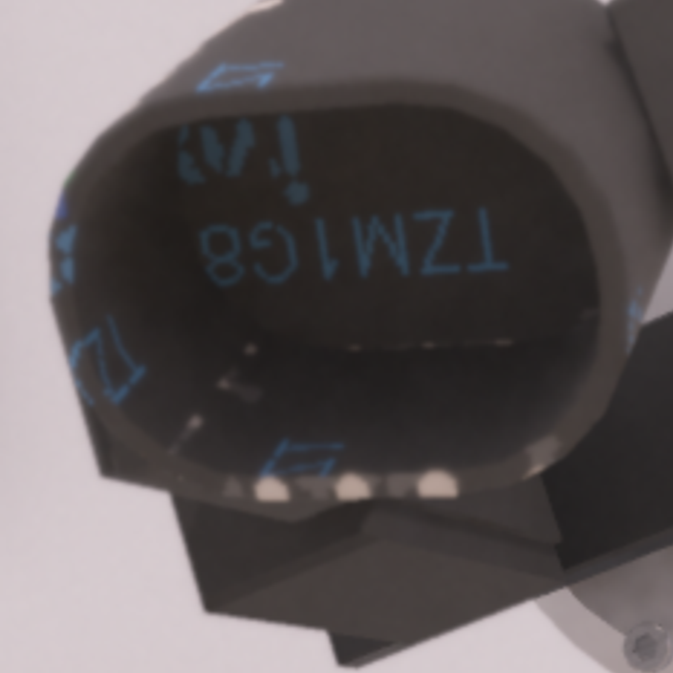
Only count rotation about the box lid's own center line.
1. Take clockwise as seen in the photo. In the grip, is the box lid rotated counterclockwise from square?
No
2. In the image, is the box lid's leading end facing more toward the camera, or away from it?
Toward
